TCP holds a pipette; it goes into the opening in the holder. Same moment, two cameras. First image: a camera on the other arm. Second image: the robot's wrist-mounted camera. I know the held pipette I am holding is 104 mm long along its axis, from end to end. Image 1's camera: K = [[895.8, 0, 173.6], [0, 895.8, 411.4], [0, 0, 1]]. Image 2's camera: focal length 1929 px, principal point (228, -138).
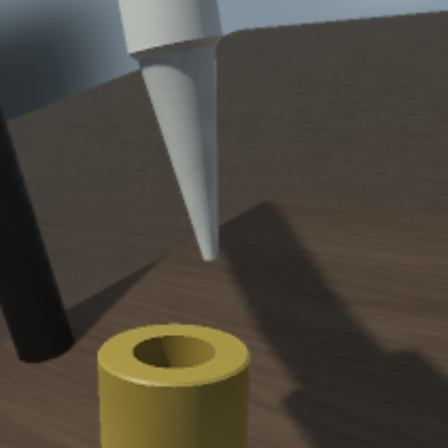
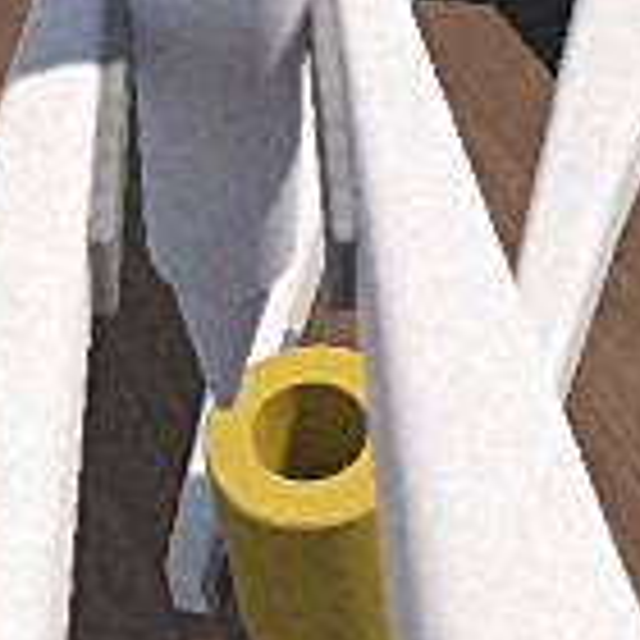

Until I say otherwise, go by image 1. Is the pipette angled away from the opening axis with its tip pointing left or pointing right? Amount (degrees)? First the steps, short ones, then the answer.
Tip at (211, 258)
30 mm back along its center line: (171, 22)
If it were straight, that would be at (216, 17)
The difference has a component of 44.5 px left
At about 8.15 px/mm, that's 44.5 / 8.15 = 5.5 mm
Its tail end leans asin(5.5 / 30) = 11° that way, so its tip points right
Answer: 11° right
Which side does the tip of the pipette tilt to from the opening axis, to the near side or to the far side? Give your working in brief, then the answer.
If it were straight, the pipette would be seen about 73° from end-on
It's seen about 80° from end-on
Its tail end leans 80 - 73 = 7° to the far side, so its tip points to the near side
Answer: Near side
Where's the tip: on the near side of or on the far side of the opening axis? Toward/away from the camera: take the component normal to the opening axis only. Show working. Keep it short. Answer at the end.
Image 1: tip at (211, 258), opening at (174, 351)
Image 2: tip at (224, 400), opening at (309, 430)
Let g be the gap along the axis, d the offset away from image 1's camera, and s the offset to the right in image 1
s ≈ 4.9 mm
In image 1 it looks 12.5 mm out along the axis: 0.92 g + 0.39 d - 0.01 s = 12.5
In image 2 it looks 3.9 mm out along the axis: 0.61 g - 0.72 d + 0.33 s = 3.9
Solving: g = 11.0 mm, d = 6.2 mm
Answer: Far side
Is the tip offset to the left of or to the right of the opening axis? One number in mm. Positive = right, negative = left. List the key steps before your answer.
Tip at (211, 258), opening at (174, 351)
Gap along the axis ≈ 11.0 mm
Pushed straight in, it lands at (209, 334)
Its miss has a component of 35.5 px right
Scale that way ≈ 7.23 px/mm
Offset = 35.5 / 7.23 = 4.9 mm
Answer: 4.9
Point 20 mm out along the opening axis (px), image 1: (174, 204)
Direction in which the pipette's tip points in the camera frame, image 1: [0.18, 0.93, 0.32]
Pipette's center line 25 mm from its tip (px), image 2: (222, 250)
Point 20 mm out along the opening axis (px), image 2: (283, 289)
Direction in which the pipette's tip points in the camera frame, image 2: [0.01, 0.69, 0.73]
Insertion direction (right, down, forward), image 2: [0.14, 0.80, 0.59]
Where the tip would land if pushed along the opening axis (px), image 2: (241, 475)
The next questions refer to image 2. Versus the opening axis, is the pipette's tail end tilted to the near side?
Yes
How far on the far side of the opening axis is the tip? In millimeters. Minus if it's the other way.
-3.3
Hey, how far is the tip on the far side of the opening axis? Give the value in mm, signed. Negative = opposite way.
-3.3
